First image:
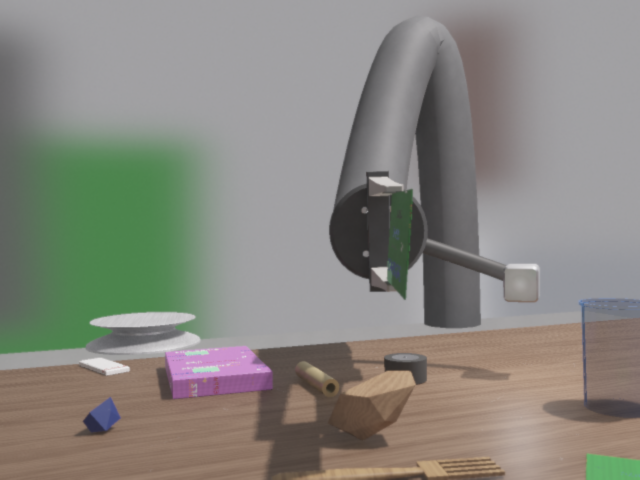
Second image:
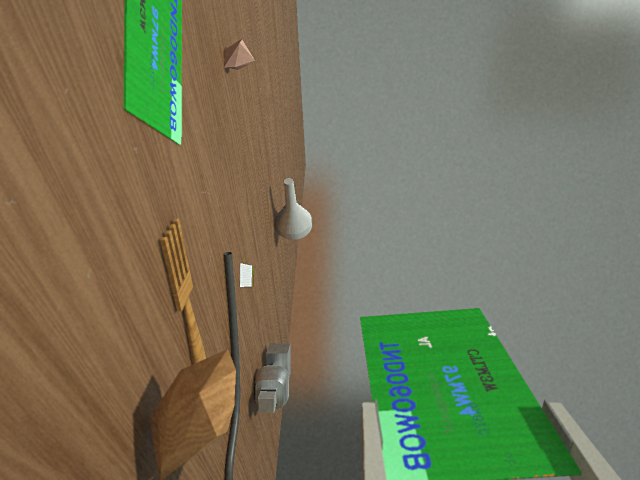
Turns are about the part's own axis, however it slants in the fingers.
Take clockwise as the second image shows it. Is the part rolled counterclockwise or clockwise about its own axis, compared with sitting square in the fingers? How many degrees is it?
5° counterclockwise
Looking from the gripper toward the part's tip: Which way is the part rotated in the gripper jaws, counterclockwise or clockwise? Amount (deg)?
5° counterclockwise
